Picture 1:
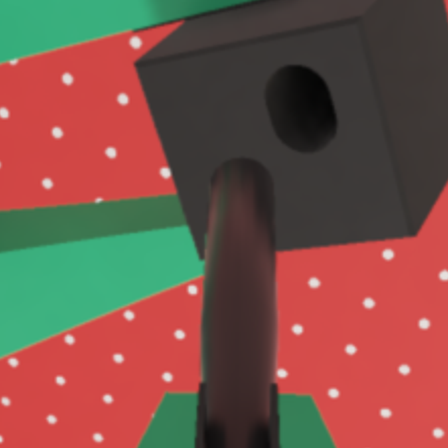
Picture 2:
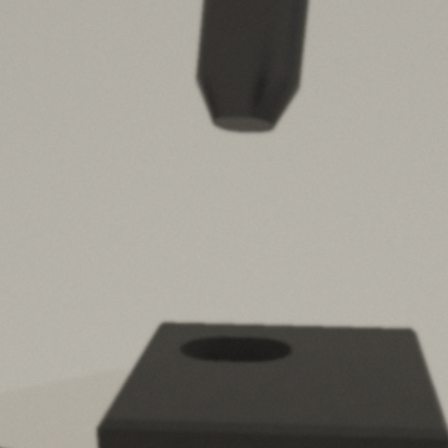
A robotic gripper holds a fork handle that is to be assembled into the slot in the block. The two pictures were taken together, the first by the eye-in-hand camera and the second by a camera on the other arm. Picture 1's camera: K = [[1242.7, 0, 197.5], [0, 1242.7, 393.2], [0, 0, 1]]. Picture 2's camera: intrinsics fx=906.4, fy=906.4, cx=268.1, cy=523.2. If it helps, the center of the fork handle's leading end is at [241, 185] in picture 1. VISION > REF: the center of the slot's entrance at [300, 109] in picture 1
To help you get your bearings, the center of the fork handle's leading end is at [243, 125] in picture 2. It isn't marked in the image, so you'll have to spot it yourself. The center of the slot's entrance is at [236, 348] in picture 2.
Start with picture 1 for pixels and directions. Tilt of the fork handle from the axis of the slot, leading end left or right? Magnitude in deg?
21 deg left
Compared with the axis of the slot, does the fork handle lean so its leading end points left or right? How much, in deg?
21 deg left
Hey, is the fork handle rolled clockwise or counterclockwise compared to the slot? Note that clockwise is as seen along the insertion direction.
Clockwise
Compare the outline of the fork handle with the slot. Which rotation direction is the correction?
Counterclockwise
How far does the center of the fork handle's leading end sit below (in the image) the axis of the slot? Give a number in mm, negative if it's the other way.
0.8
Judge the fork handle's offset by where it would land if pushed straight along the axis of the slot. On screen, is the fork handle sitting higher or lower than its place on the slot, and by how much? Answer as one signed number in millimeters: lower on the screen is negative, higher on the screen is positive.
-0.8 mm
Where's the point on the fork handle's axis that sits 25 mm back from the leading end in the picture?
[239, 283]
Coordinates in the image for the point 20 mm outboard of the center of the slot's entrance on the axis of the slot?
[248, 169]
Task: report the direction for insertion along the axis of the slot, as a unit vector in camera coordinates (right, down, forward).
[0.39, -0.54, 0.74]
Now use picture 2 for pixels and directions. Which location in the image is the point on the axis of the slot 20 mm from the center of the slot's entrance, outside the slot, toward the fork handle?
[235, 158]
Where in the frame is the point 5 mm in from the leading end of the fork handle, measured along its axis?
[248, 73]
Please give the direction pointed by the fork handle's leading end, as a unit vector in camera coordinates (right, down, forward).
[-0.11, 0.99, 0.12]
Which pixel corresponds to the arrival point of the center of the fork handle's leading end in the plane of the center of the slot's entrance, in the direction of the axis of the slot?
[243, 348]
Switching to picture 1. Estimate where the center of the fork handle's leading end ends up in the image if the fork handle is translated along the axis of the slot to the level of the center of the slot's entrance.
[302, 115]
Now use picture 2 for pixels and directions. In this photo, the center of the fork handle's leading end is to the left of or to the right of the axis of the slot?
Right
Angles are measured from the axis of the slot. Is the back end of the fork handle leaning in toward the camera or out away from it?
away
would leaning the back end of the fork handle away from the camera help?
no
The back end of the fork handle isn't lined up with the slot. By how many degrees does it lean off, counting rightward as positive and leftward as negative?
+6°
